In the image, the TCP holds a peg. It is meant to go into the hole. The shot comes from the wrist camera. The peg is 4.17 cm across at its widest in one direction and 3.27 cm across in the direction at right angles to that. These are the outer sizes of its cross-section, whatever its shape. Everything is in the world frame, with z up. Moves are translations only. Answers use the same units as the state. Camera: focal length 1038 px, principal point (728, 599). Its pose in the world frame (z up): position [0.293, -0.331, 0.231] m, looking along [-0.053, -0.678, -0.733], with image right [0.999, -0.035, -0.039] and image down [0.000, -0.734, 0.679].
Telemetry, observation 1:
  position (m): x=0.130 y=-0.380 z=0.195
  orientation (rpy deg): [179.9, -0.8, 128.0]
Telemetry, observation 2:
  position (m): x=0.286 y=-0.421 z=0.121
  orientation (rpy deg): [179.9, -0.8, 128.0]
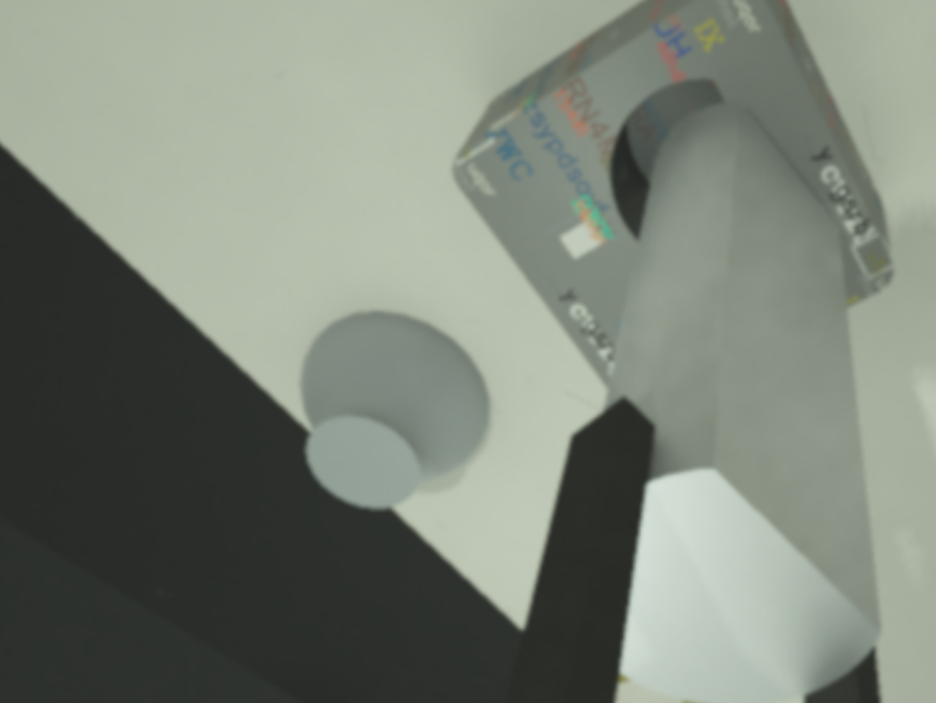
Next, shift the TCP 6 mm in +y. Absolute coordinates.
x=0.286 y=-0.415 z=0.121

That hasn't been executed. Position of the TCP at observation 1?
x=0.130 y=-0.380 z=0.195
